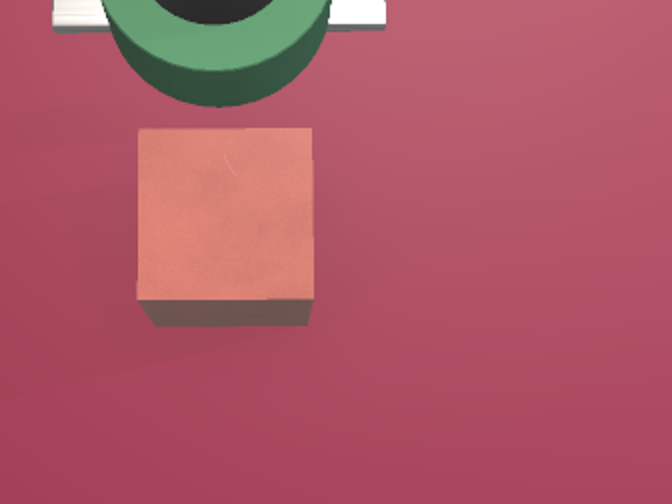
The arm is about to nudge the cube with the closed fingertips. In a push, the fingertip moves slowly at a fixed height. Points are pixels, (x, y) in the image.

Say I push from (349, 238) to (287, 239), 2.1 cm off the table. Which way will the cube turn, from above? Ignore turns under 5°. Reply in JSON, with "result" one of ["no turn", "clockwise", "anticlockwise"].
{"result": "no turn"}
